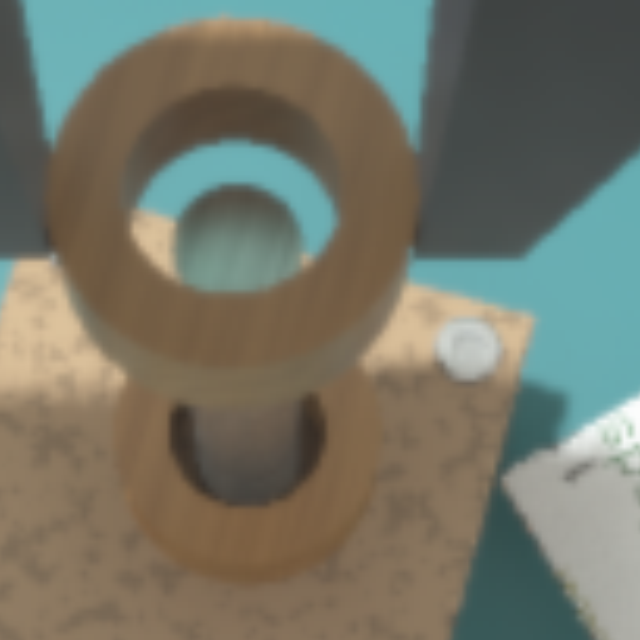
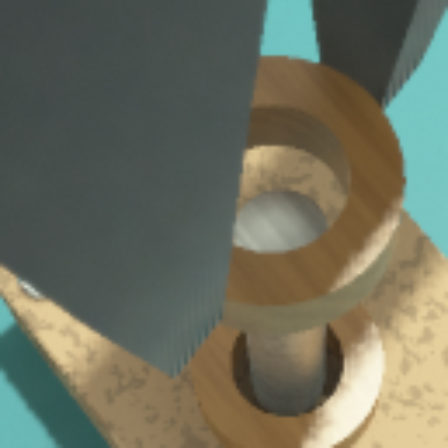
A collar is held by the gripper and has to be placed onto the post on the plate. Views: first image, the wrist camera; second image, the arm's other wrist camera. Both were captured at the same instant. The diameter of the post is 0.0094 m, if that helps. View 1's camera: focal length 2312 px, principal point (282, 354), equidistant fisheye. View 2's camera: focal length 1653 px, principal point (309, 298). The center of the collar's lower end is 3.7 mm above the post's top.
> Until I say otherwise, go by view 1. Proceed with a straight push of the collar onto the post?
Yes. It's lined up and straight, so slide it straight on.

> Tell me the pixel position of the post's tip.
(237, 245)

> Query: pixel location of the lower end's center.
(234, 239)

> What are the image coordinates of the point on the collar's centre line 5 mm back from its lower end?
(233, 213)

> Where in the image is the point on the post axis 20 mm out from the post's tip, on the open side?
(231, 134)

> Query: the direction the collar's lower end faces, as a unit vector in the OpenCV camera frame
[0.00, 0.30, 0.95]

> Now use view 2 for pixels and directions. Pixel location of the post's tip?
(281, 233)

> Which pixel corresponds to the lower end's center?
(273, 214)

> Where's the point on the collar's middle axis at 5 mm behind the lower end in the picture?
(272, 195)

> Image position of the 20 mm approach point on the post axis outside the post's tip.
(277, 155)

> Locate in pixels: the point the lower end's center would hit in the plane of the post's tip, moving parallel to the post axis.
(274, 227)

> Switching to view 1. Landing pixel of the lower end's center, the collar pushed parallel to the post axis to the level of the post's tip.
(235, 258)
